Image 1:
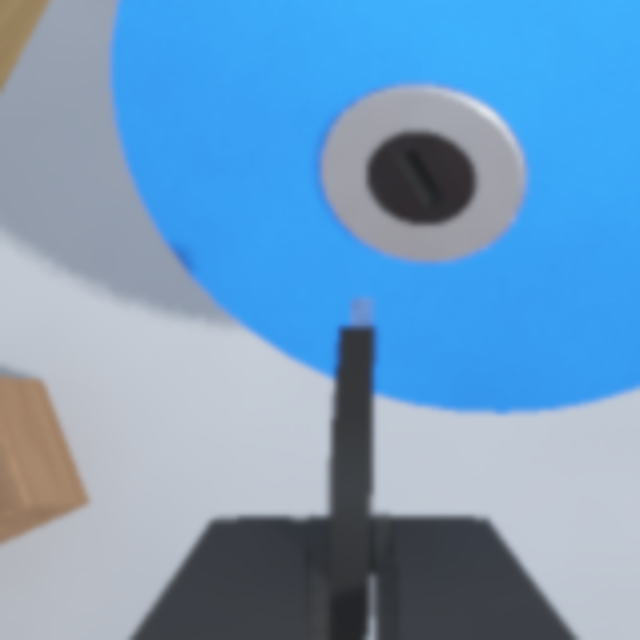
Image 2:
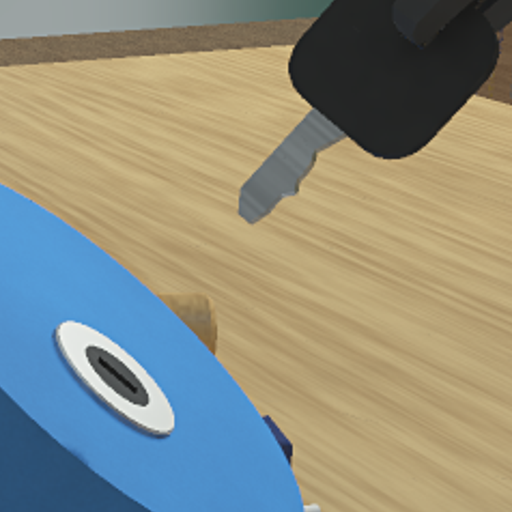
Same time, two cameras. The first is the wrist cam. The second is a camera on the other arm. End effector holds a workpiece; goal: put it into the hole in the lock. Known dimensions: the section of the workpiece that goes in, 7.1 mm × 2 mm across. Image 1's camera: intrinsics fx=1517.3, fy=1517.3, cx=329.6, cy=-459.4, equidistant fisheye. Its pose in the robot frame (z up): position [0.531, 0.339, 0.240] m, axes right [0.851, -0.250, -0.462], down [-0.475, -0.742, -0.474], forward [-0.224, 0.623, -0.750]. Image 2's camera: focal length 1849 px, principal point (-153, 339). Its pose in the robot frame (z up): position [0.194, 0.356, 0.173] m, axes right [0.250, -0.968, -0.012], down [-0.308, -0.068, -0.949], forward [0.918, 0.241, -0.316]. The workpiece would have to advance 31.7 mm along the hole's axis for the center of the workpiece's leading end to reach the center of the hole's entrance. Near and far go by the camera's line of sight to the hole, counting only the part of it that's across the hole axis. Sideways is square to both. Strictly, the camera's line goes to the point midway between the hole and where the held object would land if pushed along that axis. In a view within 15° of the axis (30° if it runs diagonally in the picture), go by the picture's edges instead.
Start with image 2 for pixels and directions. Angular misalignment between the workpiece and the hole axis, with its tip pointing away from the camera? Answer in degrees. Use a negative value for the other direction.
-10

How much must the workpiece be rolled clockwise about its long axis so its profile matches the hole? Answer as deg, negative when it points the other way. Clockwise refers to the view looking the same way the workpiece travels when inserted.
-29

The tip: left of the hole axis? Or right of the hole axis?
left
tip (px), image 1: (362, 313)
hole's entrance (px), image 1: (421, 178)
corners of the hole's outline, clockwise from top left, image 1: (394, 156), (415, 148), (447, 200), (426, 208)
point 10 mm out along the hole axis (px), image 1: (407, 222)
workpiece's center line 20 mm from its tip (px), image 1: (356, 424)
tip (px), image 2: (244, 219)
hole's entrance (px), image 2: (117, 375)
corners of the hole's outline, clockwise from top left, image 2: (99, 356), (137, 389), (135, 395), (97, 362)
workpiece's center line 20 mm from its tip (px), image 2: (337, 117)
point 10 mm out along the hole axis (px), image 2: (159, 331)
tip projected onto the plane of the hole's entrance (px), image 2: (105, 365)
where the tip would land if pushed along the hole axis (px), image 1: (412, 162)
